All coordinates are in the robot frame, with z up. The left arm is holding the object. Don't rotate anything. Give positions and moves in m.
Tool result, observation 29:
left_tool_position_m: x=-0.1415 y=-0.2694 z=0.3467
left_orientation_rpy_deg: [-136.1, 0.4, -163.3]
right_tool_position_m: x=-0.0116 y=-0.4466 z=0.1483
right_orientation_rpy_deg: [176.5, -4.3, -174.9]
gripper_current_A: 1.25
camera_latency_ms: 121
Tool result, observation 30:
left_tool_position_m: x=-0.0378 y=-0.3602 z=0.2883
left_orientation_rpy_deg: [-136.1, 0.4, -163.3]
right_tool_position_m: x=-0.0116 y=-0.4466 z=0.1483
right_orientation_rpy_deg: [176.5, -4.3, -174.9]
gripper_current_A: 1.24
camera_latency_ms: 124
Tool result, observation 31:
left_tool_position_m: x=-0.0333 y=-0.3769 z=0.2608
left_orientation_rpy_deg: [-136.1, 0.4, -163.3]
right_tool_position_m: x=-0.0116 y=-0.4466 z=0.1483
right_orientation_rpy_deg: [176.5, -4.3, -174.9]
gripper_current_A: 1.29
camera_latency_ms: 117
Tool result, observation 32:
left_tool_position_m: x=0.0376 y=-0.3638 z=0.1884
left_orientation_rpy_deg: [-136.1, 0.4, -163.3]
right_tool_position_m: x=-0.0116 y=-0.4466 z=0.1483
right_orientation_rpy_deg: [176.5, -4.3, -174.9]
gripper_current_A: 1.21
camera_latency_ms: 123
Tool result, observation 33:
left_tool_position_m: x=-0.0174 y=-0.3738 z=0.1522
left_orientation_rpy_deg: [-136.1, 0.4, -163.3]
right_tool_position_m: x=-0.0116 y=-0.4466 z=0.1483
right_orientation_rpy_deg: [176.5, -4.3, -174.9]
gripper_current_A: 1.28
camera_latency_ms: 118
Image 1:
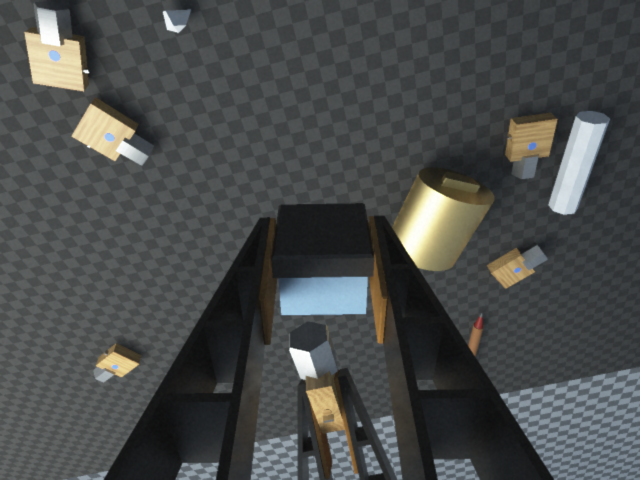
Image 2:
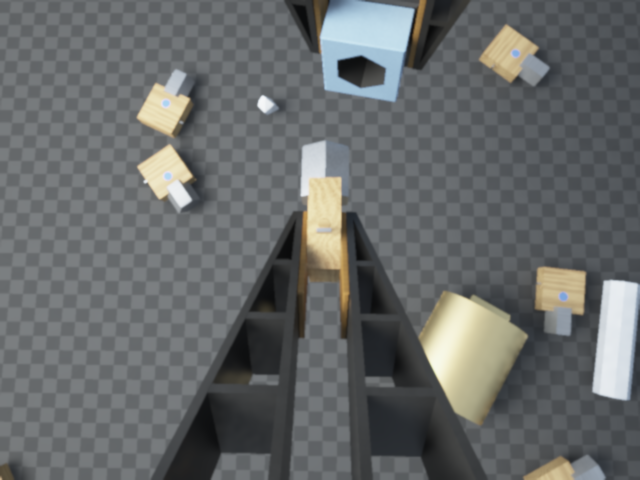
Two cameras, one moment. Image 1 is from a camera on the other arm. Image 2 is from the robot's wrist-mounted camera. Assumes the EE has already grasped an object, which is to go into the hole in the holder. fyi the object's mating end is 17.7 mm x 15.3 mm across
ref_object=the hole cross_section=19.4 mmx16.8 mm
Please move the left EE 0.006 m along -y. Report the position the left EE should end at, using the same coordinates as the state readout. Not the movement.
x=-0.0174 y=-0.3798 z=0.1522
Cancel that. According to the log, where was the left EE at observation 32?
x=0.0376 y=-0.3638 z=0.1884
